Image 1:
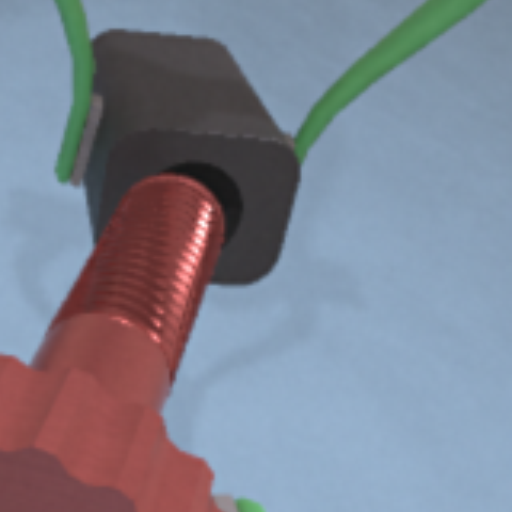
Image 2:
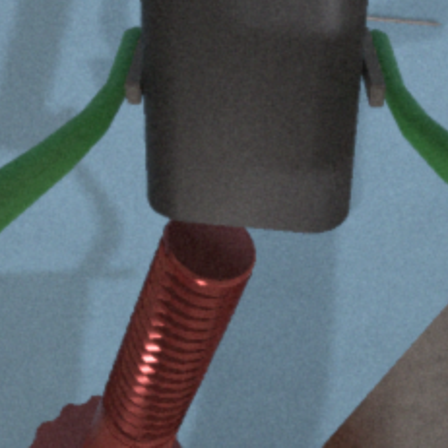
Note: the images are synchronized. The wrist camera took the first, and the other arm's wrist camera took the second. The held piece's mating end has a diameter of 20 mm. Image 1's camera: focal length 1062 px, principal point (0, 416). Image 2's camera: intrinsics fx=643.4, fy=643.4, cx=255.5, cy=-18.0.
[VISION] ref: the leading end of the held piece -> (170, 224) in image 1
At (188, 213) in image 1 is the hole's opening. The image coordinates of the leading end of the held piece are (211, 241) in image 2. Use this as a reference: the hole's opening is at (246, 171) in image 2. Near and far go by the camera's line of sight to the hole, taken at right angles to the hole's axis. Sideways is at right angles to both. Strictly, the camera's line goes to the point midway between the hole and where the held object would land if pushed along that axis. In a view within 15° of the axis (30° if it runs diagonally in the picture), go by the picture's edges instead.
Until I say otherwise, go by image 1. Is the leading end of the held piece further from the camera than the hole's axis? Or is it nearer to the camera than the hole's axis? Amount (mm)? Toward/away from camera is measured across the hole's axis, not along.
Nearer, 6.0 mm

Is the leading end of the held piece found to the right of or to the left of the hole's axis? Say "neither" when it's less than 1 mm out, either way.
Left

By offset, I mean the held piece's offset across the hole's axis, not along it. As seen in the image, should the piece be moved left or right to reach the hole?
Right

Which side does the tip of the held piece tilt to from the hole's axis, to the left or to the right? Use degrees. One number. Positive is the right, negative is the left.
17

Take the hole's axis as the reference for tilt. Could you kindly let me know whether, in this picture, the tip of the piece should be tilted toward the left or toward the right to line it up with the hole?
The tip should be tilted toward the left.

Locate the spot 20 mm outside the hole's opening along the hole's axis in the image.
(205, 258)

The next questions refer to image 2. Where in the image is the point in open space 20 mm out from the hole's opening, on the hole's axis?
(244, 254)

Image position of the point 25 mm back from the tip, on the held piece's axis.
(176, 324)

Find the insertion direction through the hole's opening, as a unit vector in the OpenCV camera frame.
[0.03, -0.94, -0.33]

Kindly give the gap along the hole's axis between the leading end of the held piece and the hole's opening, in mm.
14.6 mm

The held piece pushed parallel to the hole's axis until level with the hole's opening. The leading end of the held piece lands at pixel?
(211, 179)

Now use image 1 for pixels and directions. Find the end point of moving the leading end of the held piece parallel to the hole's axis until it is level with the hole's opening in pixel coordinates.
(160, 193)

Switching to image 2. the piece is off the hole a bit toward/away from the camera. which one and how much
toward, 2.6 mm
